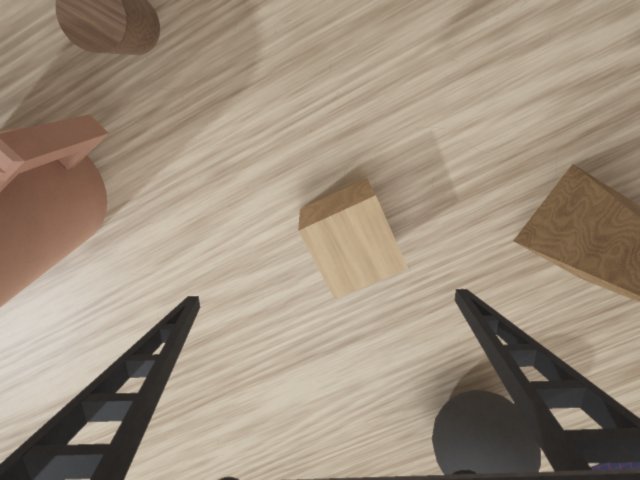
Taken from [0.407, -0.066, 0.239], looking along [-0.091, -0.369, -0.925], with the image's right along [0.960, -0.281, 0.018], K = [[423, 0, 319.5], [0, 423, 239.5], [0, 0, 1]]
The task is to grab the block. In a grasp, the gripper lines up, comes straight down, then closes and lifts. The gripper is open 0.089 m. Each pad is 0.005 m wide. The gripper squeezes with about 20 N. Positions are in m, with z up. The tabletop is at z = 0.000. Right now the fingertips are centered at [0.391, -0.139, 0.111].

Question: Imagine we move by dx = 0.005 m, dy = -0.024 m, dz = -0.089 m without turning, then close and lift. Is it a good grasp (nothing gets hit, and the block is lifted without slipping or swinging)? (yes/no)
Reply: yes

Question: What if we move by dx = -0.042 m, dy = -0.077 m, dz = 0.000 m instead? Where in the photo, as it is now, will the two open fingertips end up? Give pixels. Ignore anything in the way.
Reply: [177, 477] and [387, 471]

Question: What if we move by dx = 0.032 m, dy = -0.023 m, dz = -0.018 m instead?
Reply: [306, 306] and [527, 300]

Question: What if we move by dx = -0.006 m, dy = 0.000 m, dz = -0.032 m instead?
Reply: [205, 265] and [417, 260]
